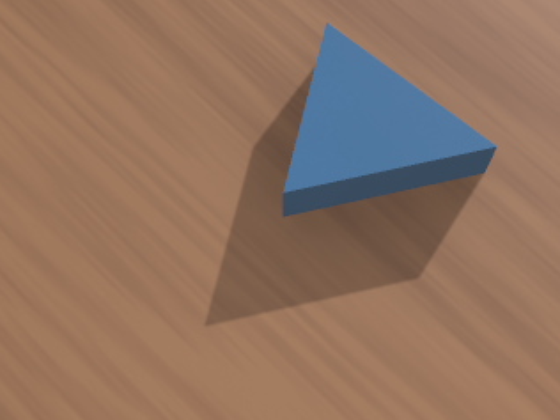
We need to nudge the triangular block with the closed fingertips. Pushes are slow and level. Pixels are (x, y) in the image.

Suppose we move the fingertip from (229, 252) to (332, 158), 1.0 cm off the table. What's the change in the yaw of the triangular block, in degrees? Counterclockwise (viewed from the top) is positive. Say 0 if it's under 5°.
0
